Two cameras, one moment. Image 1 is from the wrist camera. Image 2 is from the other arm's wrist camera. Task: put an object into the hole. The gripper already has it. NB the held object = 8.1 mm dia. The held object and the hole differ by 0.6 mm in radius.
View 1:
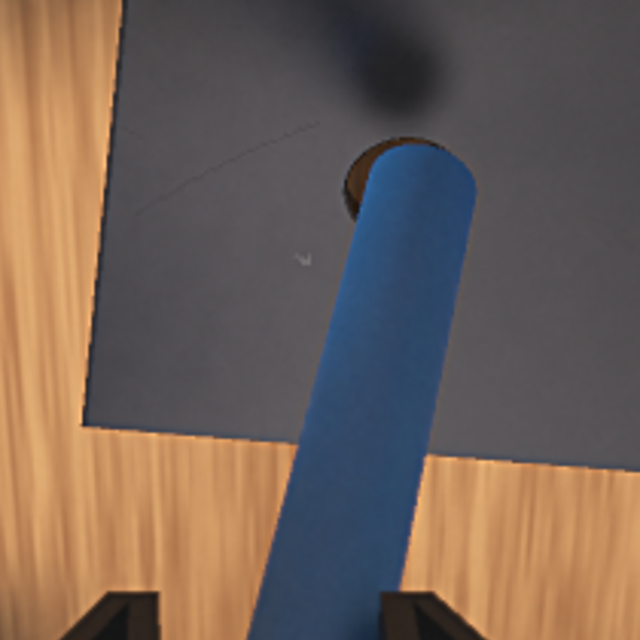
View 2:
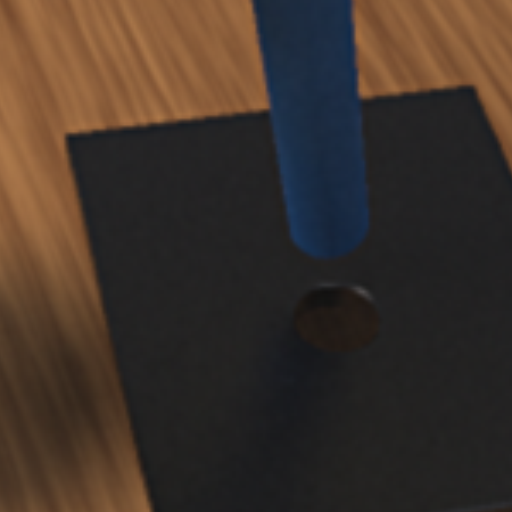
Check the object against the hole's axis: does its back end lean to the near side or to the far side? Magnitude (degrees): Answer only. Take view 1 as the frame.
6 deg to the far side
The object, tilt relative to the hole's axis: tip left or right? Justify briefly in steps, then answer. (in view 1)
Tip at (422, 186)
30 mm back along its center line: (351, 495)
If it were straight, that would be at (477, 449)
The difference has a component of 133.6 px left
At about 16.25 px/mm, that's 133.6 / 16.25 = 8.2 mm
Its back end leans asin(8.2 / 30) = 16° that way, so its tip points right
Final answer: Right
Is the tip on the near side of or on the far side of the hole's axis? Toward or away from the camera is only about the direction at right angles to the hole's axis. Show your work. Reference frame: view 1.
View 1: tip at (422, 186), hole at (404, 190)
View 2: tip at (329, 223), hole at (336, 316)
Let g be the gap along the axis, d the offset away from view 1's camera, and s the offset to the right in view 1
s ≈ 1.4 mm
In view 1 it looks -0.1 mm out along the axis: 0.54 g + 0.84 d - 0.01 s = -0.1
In view 2 it looks 9.1 mm out along the axis: 0.68 g - 0.56 d + 0.47 s = 9.1
Solving: g = 8.1 mm, d = -5.3 mm
Final answer: Near side
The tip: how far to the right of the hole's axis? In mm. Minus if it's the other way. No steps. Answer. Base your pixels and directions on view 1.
+1.4
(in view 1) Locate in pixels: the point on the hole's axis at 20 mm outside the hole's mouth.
(433, 341)
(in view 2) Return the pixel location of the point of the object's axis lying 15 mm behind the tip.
(318, 133)
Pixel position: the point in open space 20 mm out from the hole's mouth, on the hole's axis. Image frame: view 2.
(361, 169)
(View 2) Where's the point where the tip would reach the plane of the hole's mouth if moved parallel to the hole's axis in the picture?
(321, 280)
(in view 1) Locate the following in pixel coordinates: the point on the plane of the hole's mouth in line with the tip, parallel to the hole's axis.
(410, 131)
